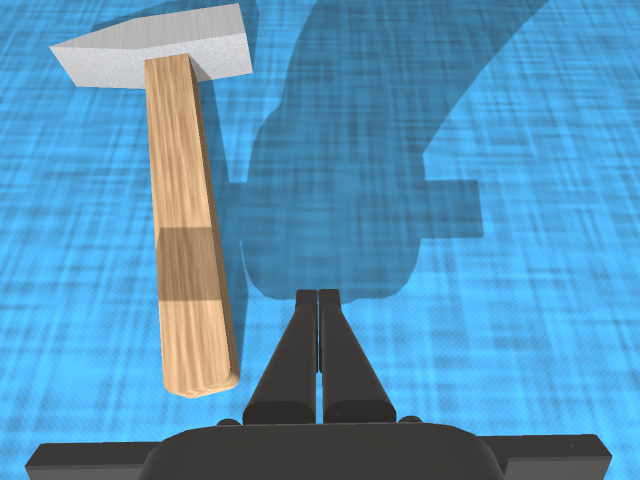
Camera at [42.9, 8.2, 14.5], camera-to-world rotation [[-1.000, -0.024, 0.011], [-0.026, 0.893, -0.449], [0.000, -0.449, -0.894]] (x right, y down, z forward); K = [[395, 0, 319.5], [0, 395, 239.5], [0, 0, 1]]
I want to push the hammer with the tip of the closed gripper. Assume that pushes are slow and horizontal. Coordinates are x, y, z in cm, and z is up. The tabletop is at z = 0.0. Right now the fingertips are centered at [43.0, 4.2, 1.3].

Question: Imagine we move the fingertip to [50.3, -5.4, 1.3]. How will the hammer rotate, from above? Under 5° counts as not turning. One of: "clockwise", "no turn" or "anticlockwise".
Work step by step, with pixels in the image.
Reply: The push goes from [318, 308] to [164, 101].
In the image, it goes mostly up.
The center of mass is at [175, 62].
The push's line passes left of the center of mass.
Pushing up, left of the center of mass, turns it clockwise.
Answer: clockwise

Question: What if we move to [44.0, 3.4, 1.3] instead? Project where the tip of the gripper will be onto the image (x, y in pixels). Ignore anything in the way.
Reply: [290, 288]

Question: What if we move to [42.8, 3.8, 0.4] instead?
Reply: [324, 305]
